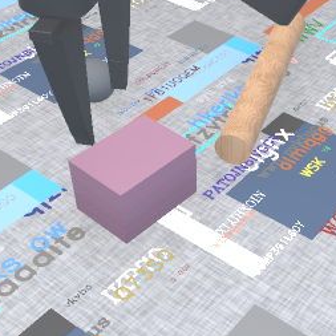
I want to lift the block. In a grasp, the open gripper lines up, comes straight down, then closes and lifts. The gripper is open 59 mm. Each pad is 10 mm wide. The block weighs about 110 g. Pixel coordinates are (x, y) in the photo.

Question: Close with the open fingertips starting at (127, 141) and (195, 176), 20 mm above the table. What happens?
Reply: It's held firmly, and lifts cleanly.
